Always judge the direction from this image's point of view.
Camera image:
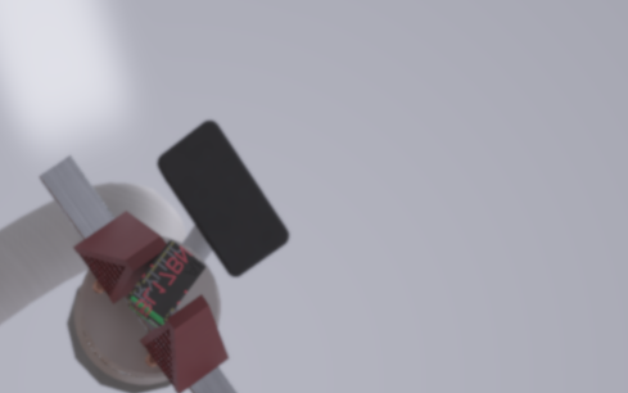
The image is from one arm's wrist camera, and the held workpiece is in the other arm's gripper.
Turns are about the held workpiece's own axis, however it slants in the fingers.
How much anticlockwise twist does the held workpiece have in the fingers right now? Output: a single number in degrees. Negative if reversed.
18
